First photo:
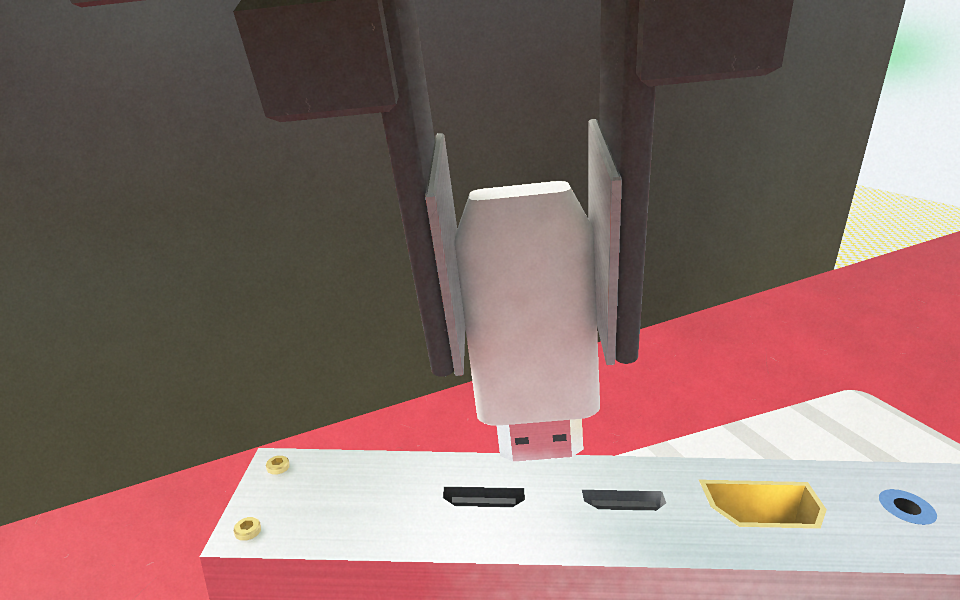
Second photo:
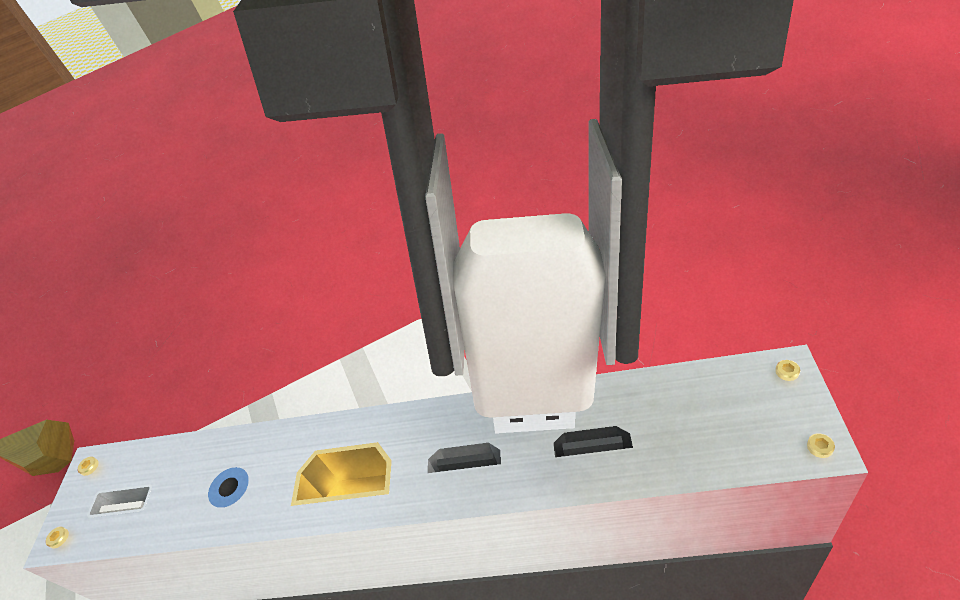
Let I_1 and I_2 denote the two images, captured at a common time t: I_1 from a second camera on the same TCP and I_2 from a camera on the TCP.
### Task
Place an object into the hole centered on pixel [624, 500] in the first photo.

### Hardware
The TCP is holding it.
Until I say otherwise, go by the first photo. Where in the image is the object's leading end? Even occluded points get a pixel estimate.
(541, 452)
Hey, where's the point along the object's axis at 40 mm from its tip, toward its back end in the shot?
(522, 225)
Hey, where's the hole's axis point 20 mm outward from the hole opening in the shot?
(638, 403)
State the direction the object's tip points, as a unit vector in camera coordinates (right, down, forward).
[0.11, 0.91, 0.40]
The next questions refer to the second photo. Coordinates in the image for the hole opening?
(463, 457)
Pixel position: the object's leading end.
(533, 420)
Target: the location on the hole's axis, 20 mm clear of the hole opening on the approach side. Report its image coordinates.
(437, 401)
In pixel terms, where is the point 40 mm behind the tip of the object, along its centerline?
(527, 262)
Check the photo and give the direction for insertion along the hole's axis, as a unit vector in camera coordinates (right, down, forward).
[0.21, 0.65, 0.73]
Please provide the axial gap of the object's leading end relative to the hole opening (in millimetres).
10 mm
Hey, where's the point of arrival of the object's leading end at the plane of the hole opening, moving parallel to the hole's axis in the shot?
(541, 447)
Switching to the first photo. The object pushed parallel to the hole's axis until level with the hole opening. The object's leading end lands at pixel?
(538, 498)
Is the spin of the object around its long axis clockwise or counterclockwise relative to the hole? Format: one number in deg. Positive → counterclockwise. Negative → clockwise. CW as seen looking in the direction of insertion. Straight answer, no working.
0
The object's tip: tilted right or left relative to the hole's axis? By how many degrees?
Right, 7°
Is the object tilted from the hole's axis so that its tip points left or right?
Right
